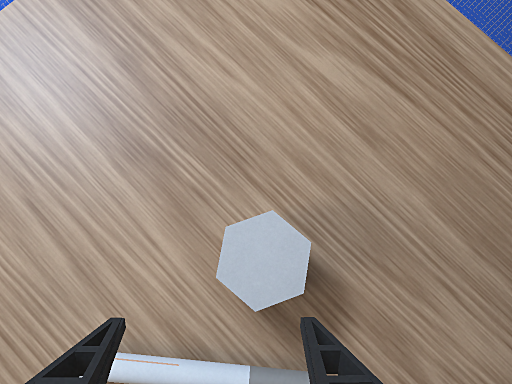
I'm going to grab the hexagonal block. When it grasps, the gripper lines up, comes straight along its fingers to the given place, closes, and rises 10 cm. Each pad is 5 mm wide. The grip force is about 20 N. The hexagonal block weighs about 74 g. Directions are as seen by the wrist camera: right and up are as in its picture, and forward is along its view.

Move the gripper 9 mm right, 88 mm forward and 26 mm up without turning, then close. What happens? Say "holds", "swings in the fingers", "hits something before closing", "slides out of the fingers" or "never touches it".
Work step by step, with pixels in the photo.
Open fingertips: (191, 226) and (299, 227)
Their height above the table: 32 mm
Way in: a finger hits the hexagonal block at (304, 242).
Answer: hits something before closing
